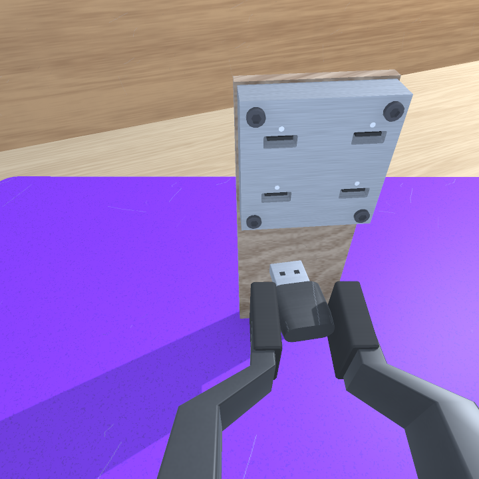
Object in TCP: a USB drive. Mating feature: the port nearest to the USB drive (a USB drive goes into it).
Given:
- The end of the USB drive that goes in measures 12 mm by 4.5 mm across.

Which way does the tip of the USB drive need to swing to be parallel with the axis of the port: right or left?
Right
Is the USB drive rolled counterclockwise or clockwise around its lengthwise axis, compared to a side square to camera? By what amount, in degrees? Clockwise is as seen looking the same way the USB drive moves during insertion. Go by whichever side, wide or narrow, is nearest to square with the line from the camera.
Clockwise, 18°
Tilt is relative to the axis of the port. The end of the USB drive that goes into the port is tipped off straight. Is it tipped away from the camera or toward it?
away
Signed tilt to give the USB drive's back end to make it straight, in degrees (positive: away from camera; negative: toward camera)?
+2°
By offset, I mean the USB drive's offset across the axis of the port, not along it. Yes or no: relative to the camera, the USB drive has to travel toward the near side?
Yes
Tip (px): (285, 265)
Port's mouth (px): (276, 197)
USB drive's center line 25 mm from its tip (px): (305, 320)
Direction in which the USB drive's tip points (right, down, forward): [-0.16, -0.65, 0.74]
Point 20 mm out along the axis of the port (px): (283, 229)
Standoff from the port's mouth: 30.7 mm
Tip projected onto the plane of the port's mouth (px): (274, 213)
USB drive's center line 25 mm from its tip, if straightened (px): (297, 324)
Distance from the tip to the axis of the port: 8.6 mm
